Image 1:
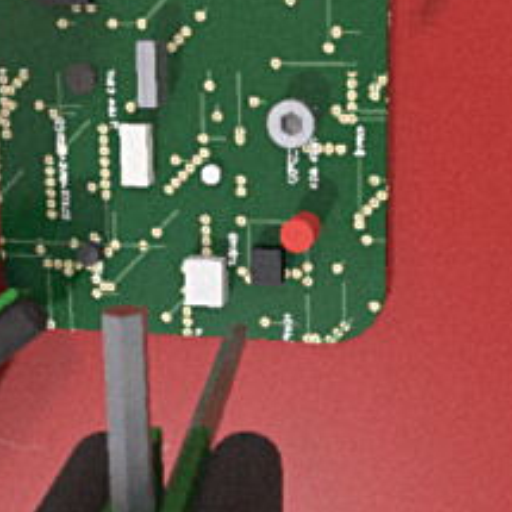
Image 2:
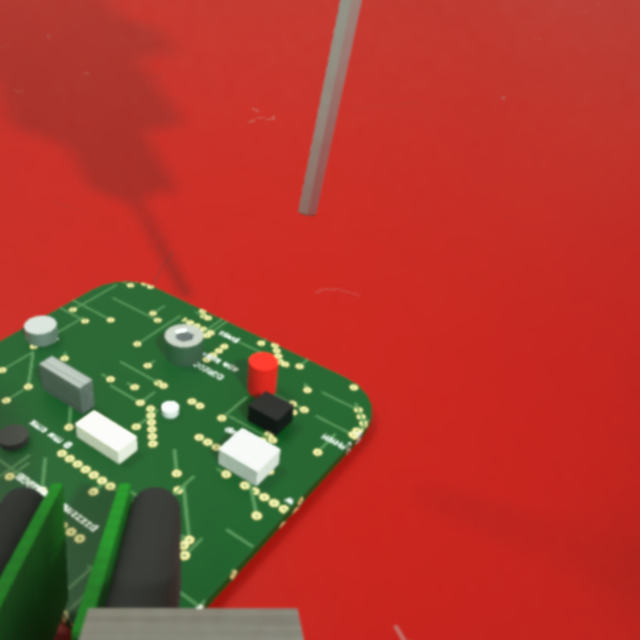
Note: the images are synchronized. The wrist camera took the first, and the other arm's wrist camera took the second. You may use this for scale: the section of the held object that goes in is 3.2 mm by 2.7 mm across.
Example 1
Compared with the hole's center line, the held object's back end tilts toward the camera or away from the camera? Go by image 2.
Away
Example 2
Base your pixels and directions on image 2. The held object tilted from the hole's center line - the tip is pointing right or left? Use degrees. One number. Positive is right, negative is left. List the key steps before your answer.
Tip at (306, 212)
20 mm back along its center line: (334, 78)
If it were straight, that would be at (321, 81)
The difference has a component of 14.8 px right
At about 7.21 px/mm, that's 14.8 / 7.21 = 2.1 mm
Its back end leans asin(2.1 / 20) = 6° that way, so its tip points left
Answer: -6
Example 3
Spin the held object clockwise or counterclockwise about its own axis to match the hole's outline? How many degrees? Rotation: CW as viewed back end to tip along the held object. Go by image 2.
Hard to tell from this view: probably between 14° clockwise and 16° counterclockwise. A closer look or another angle would help.
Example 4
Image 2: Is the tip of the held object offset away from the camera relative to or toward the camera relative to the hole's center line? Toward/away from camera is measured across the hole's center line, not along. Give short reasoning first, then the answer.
Image 2: tip at (306, 212), hole at (184, 335)
Image 1: tip at (237, 331), hole at (290, 124)
Let g be the gap along the axis, d the offset away from image 2's camera, and s the offset to the right in image 2
s ≈ 20.2 mm
In image 2 it looks 18.9 mm out along the axis: 0.81 g + 0.59 d - 0.05 s = 18.9
In image 1 it looks 18.8 mm out along the axis: 0.25 g - 0.96 d - 0.16 s = 18.8
Solving: g = 34.7 mm, d = -13.9 mm
Answer: Toward
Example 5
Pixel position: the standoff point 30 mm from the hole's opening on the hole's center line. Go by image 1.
(241, 148)
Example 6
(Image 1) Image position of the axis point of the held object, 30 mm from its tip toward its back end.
(207, 418)
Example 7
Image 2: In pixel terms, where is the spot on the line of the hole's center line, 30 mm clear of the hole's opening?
(184, 196)
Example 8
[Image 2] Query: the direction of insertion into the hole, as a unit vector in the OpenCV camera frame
[-0.03, 0.81, 0.59]
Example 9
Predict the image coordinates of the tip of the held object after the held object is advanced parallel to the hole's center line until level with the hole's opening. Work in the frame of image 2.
(287, 386)
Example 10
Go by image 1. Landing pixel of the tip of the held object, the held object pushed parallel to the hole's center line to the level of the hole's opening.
(294, 269)
